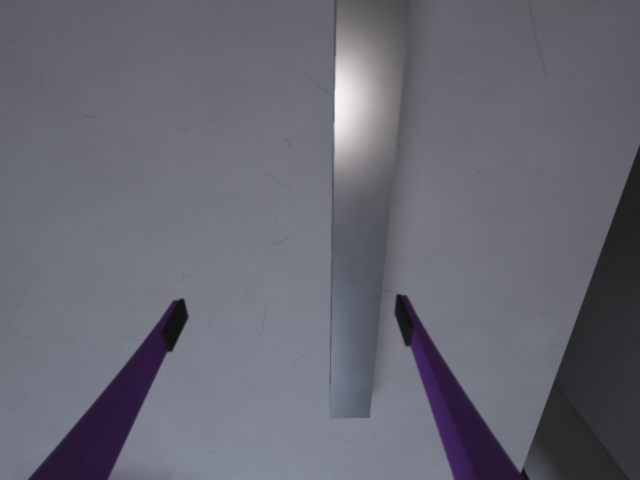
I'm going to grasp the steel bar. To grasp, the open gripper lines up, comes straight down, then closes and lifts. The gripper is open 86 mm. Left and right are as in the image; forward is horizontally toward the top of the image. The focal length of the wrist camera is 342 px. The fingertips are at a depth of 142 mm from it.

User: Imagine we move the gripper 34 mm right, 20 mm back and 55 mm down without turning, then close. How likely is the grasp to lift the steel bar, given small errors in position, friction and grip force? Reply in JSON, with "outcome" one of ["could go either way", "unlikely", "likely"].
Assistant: {"outcome": "could go either way"}
